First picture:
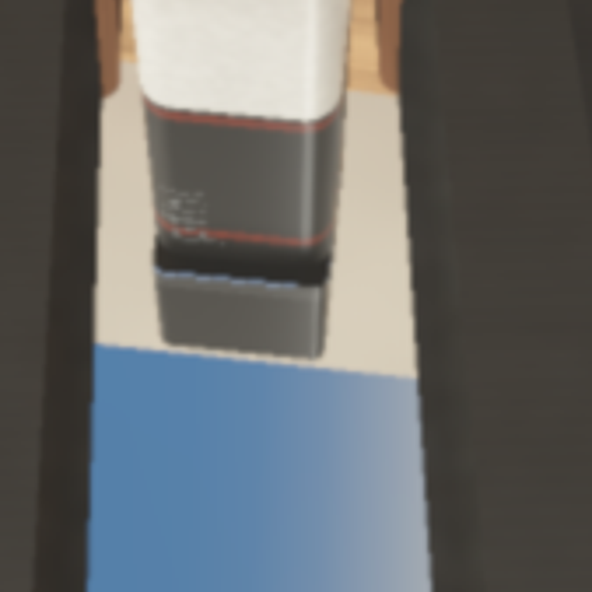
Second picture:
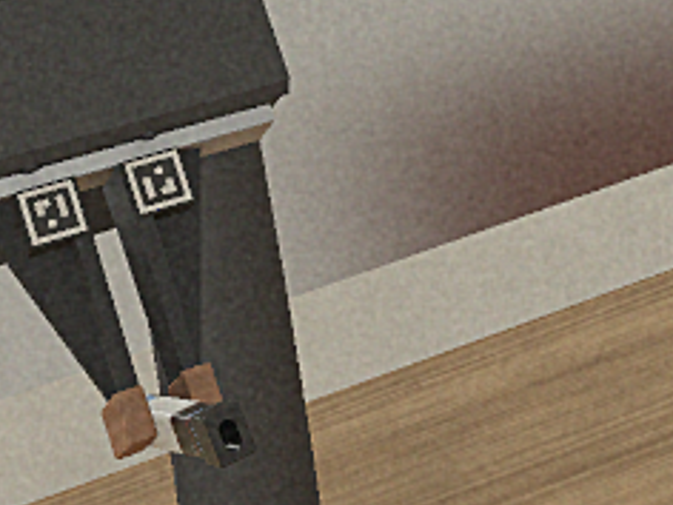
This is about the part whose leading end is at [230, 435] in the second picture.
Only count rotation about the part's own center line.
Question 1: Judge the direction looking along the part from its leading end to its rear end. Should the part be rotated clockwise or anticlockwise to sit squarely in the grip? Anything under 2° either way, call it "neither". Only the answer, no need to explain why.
Clockwise
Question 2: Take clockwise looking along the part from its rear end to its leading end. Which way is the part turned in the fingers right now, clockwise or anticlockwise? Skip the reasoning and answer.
Clockwise
